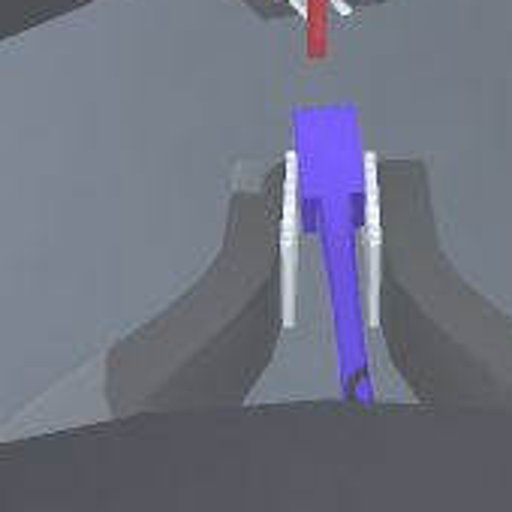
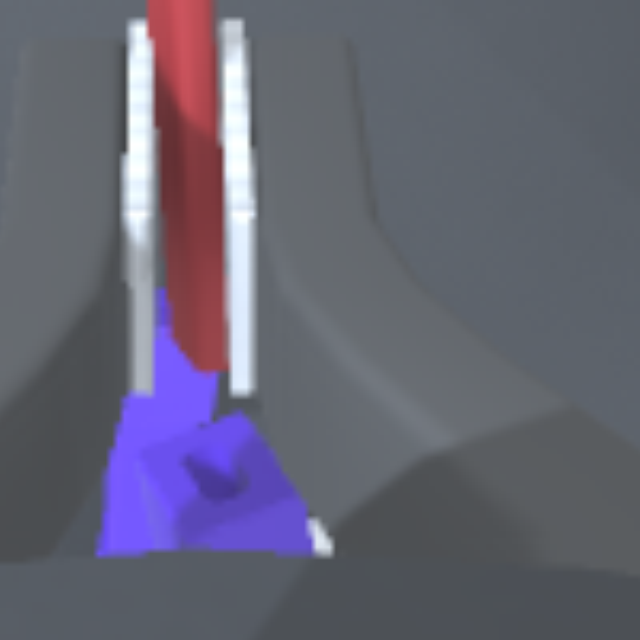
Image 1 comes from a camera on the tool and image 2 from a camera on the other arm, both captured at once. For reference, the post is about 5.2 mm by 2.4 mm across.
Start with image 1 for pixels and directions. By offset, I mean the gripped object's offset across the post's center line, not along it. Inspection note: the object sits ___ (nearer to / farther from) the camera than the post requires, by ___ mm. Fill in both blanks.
Farther from, 2 mm
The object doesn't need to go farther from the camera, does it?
No, it doesn't.
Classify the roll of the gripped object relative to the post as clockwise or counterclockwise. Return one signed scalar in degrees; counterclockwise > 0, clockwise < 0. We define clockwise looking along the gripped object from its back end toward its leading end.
2
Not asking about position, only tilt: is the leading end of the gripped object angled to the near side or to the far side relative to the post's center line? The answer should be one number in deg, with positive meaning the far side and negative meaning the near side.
3
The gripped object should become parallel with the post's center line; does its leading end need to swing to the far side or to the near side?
Near side
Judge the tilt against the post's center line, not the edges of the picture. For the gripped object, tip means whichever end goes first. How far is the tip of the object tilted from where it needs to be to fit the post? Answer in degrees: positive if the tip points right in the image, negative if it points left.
-6°
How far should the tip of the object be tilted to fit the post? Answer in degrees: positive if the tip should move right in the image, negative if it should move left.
+6°
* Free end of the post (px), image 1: (316, 48)
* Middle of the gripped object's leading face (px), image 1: (323, 126)
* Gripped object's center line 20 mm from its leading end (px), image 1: (343, 288)
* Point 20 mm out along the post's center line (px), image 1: (315, 203)
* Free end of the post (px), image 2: (202, 347)
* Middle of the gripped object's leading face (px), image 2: (216, 471)
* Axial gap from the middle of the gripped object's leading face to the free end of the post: 10 mm
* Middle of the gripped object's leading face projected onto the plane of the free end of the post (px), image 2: (206, 326)
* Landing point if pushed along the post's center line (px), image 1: (324, 56)
